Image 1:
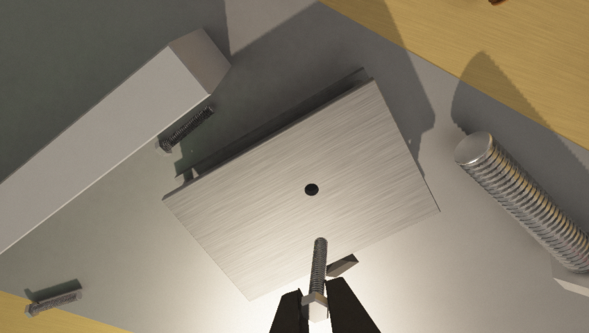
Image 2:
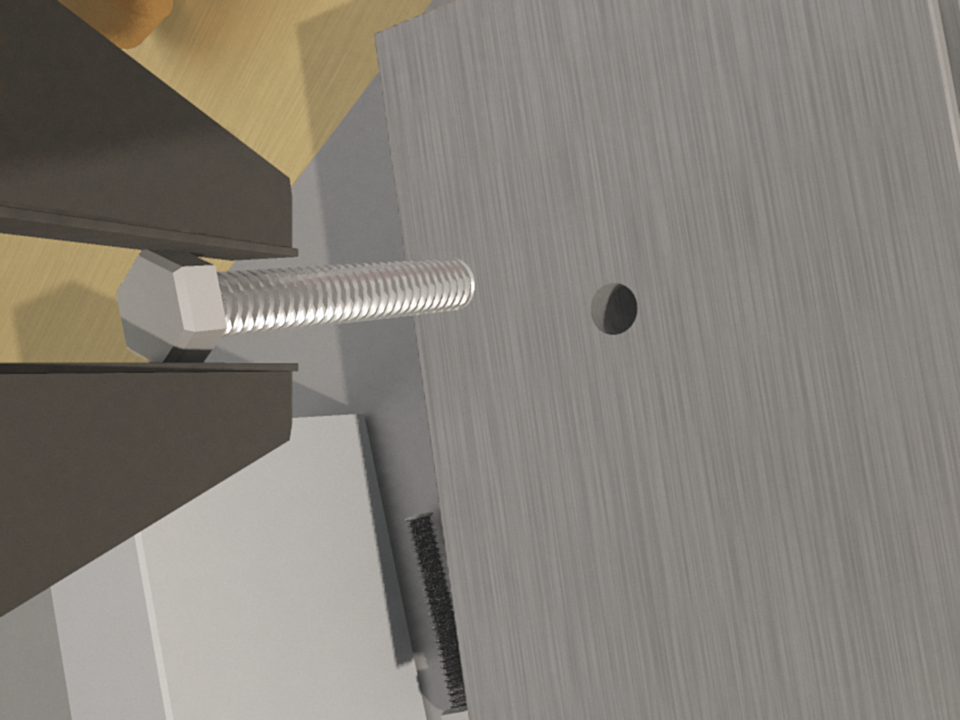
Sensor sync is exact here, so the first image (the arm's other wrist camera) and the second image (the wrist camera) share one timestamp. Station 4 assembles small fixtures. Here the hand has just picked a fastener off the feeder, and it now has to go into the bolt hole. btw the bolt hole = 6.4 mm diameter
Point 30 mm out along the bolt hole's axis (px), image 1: (316, 227)
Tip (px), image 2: (455, 284)
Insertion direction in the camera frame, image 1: [-0.02, -0.43, 0.90]
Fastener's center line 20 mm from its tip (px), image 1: (317, 278)
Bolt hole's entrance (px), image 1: (311, 189)
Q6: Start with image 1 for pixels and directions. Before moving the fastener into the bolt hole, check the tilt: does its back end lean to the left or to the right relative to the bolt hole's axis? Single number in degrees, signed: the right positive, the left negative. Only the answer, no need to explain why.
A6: -7
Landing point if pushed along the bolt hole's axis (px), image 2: (626, 302)
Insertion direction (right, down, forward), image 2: [0.54, 0.00, 0.84]
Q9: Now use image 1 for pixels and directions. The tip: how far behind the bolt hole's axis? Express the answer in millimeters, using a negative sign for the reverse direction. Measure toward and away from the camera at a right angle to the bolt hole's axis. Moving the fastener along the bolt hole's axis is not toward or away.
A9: 1.5
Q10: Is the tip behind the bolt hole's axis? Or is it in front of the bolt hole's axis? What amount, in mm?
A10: 1.5 mm behind
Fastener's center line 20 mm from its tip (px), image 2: (299, 297)
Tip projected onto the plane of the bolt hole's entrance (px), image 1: (314, 192)
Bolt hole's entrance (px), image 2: (613, 308)
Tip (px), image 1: (321, 242)
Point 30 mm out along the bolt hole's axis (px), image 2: (482, 296)
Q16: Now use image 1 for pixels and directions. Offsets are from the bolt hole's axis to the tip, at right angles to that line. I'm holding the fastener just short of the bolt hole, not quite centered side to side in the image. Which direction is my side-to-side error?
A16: Rightward.
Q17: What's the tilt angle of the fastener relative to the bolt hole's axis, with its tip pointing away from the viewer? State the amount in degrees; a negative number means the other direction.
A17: 3
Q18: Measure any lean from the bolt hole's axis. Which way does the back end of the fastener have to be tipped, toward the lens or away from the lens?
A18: Away from the lens
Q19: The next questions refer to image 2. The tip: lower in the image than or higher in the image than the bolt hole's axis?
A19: Higher
